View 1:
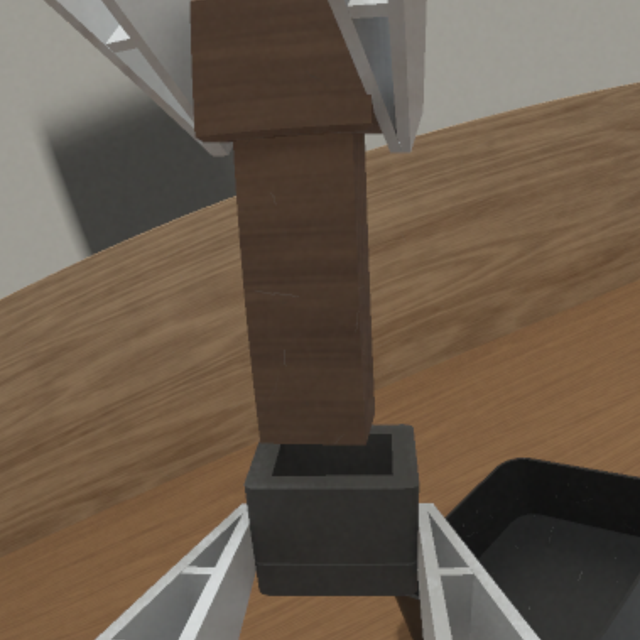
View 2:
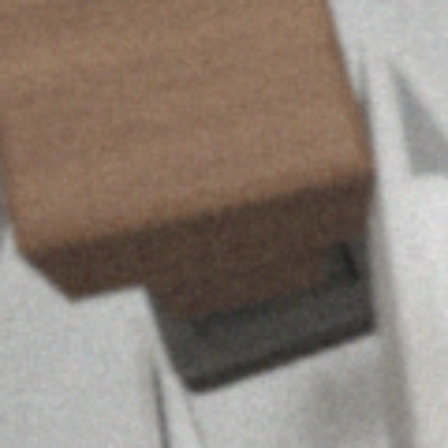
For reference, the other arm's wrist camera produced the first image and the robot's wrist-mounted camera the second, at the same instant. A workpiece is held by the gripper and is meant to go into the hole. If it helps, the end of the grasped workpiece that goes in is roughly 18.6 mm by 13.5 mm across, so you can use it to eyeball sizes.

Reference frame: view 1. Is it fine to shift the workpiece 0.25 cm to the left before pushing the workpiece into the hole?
No. That move goes the wrong way. Twist the workpiece 6.4 degrees anticlockwise, as seen from its tail end. Shift the workpiece 0.25 cm to the right. Then push it straight in.
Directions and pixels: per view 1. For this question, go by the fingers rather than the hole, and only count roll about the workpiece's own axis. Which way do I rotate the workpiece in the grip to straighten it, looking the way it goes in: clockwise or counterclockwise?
clockwise
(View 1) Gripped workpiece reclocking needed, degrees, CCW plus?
-13.1°
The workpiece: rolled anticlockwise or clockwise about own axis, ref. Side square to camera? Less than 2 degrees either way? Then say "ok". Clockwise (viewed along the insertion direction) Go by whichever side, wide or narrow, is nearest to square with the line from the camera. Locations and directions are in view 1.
clockwise
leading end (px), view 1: [319, 428]
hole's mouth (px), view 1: [334, 453]
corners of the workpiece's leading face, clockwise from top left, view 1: [279, 412], [375, 413], [365, 445], [260, 443]
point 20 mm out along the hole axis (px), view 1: [330, 350]
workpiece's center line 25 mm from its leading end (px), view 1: [309, 291]
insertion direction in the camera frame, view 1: [-0.01, 0.91, 0.42]
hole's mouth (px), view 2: [257, 249]
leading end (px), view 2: [236, 249]
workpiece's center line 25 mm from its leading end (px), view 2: [217, 200]
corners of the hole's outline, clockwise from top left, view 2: [154, 218], [315, 162], [362, 280], [198, 338]
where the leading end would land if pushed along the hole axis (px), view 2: [238, 257]
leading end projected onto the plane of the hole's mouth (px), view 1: [321, 454]
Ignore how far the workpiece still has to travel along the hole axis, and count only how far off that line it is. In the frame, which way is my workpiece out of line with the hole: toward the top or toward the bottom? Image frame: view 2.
bottom
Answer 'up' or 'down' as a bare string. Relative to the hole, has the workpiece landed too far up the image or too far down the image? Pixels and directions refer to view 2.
down
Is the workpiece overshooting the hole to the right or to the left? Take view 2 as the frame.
left
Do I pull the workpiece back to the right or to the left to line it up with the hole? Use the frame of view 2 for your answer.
right
